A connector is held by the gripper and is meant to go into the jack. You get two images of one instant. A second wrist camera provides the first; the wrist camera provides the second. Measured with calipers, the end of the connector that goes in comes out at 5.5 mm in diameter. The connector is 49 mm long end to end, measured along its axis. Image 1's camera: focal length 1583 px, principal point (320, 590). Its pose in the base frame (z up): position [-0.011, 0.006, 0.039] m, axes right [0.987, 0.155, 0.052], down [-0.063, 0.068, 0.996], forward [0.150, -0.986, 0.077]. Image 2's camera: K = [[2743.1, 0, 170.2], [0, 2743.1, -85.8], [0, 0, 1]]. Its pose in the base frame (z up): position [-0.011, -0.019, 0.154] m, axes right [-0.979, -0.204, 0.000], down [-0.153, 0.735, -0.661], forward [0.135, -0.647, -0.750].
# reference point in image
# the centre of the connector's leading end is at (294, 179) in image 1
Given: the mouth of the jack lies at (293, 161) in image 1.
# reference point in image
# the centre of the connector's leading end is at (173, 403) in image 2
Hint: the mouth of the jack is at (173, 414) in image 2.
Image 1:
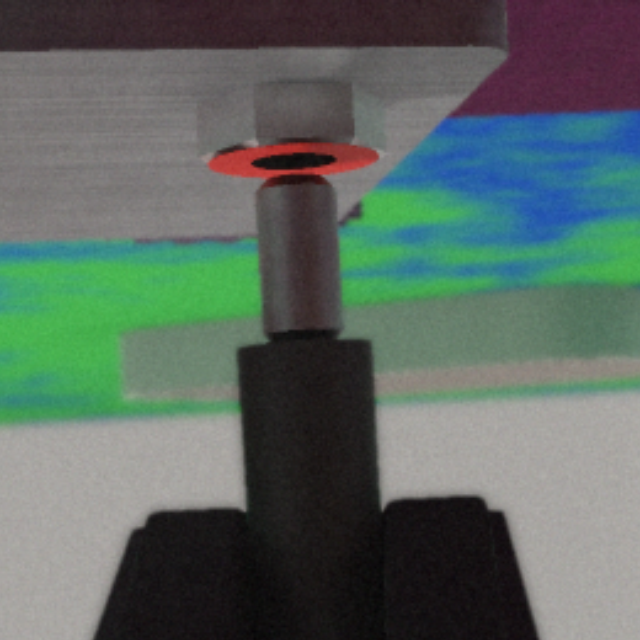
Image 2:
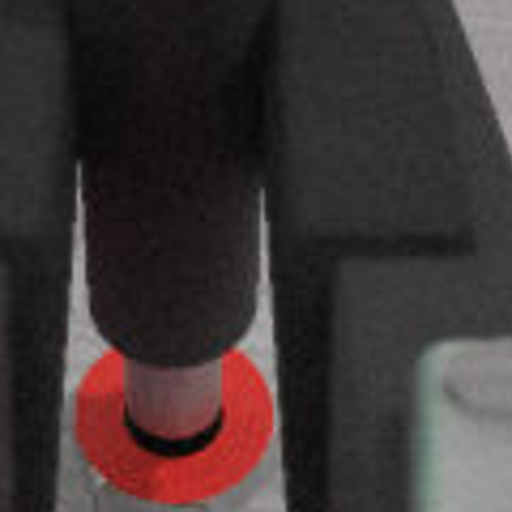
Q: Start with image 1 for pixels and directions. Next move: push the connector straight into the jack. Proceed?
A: Yes. It's lined up and straight, so push it straight in.
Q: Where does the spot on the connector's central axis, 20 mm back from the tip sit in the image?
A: (312, 479)
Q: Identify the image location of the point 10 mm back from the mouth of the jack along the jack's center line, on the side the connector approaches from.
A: (301, 312)
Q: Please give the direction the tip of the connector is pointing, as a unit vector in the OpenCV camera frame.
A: [-0.06, -1.00, -0.08]
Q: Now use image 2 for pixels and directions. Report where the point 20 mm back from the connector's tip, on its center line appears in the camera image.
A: (171, 197)
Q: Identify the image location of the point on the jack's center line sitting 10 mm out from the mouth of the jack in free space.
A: (173, 317)
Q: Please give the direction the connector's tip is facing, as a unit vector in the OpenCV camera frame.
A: [0.01, 0.66, 0.75]
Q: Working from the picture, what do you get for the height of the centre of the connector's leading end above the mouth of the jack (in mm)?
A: 1.2
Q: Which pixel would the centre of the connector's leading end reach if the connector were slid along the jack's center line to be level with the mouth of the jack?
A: (173, 414)
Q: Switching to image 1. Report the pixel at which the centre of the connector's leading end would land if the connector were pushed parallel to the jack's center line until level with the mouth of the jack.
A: (293, 161)
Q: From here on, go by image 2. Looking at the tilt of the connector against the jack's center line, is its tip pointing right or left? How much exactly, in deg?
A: 0°
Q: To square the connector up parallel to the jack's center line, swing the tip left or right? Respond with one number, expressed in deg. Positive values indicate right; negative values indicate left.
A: 0
